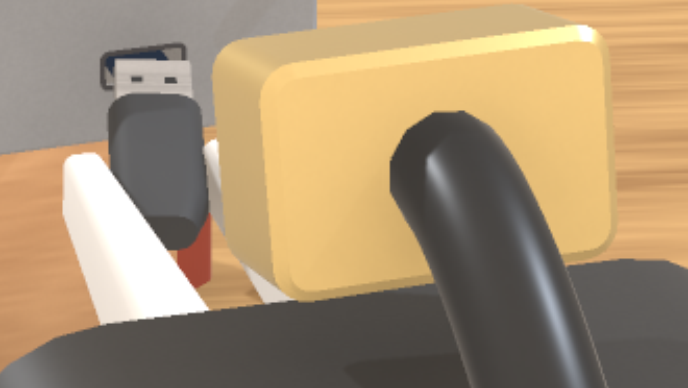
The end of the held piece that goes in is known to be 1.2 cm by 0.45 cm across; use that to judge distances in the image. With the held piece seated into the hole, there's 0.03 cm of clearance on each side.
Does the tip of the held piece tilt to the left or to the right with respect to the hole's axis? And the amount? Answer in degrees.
right, 15°
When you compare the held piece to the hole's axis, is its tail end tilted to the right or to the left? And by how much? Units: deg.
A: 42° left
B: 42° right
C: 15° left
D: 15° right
C
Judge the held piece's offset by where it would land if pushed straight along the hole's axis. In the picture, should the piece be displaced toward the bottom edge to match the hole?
Yes
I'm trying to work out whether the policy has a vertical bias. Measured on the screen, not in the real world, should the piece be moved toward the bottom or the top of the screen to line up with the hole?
Bottom
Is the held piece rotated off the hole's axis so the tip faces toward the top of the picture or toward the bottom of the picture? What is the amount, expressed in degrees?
up, 10°
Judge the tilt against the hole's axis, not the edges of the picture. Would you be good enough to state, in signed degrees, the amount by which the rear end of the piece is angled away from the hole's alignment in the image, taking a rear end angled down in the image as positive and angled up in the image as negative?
+10°
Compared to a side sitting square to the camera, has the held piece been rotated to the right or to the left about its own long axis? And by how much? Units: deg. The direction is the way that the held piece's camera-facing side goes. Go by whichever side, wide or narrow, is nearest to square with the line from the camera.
right, 6°
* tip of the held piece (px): (151, 70)
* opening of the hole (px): (143, 66)
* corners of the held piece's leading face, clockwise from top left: (114, 58), (190, 59), (188, 83), (113, 81)
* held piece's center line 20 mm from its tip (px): (156, 145)
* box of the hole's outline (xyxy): [105, 47, 181, 86]
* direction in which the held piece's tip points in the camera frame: [-0.04, -0.65, 0.76]
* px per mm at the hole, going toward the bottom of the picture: 5.7
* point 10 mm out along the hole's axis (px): (162, 92)
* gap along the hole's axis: 3.1 mm
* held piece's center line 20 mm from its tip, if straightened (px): (189, 122)
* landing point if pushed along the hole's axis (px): (145, 62)
